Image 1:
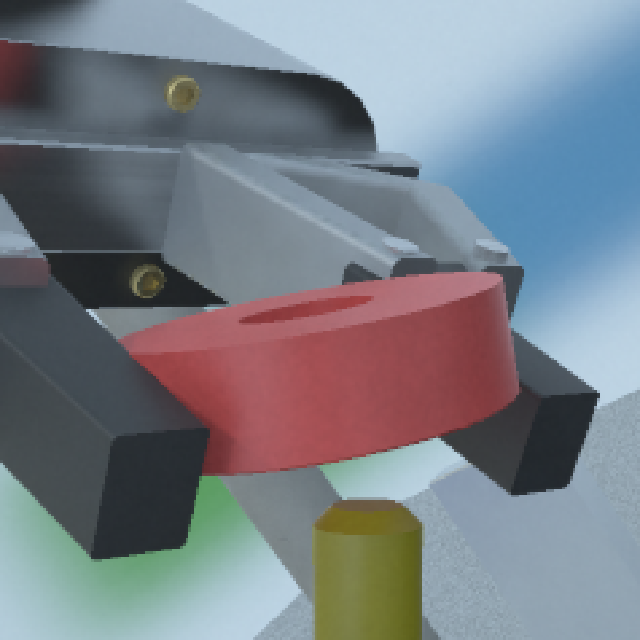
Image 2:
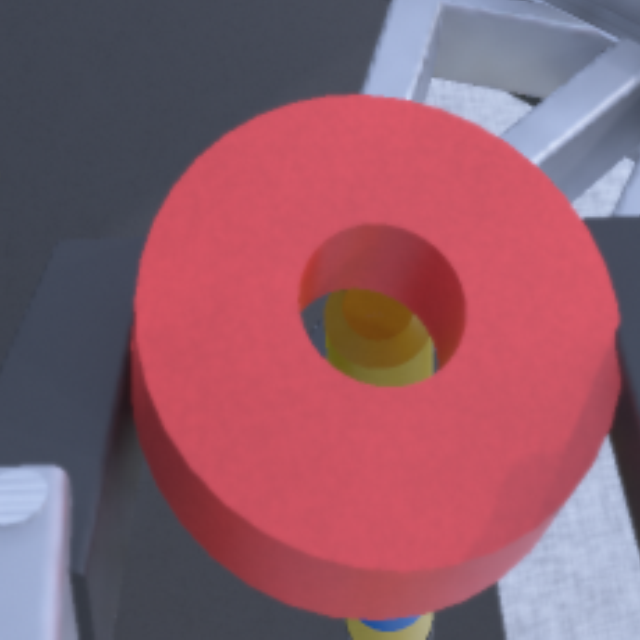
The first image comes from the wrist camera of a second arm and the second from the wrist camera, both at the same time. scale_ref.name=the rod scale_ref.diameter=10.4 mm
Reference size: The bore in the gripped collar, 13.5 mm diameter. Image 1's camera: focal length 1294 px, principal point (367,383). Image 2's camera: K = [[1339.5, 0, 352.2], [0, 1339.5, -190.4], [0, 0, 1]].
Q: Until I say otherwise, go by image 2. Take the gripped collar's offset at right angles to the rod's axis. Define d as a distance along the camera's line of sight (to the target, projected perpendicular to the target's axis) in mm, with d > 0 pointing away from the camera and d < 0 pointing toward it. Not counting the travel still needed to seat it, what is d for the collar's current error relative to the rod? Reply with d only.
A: -8.9

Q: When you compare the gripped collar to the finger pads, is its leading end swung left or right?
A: Left

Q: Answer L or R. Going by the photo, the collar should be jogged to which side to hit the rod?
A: R

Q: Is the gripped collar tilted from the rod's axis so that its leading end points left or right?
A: Left

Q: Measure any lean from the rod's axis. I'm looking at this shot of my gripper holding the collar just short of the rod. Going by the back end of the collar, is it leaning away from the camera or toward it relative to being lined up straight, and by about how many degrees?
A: Toward the camera, 3°

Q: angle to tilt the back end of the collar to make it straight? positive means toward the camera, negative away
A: -3°

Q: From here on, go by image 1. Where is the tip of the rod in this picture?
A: (367,504)

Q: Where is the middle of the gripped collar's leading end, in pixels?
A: (326,420)

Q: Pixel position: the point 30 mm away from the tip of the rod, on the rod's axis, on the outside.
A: (367,181)

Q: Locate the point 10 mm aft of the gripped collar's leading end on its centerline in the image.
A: (308,321)

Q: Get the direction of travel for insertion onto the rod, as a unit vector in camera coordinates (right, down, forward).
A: [0.00, 1.00, 0.09]

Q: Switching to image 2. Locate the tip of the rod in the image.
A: (378,306)

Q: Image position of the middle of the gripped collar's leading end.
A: (360,364)

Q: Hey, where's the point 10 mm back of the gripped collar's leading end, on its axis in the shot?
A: (380,309)

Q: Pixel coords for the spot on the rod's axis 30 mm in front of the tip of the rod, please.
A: (371,111)

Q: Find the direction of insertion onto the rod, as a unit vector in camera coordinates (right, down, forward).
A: [0.03, 0.75, 0.66]

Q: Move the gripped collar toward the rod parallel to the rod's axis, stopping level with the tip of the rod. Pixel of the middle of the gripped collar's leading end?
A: (362,401)

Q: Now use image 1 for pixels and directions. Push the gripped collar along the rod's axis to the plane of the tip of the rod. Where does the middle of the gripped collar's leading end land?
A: (326,489)

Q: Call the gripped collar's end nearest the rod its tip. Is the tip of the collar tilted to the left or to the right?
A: The tip is tilted to the right.

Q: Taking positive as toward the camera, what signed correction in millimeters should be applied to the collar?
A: +8.2 mm

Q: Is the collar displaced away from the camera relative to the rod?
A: Yes
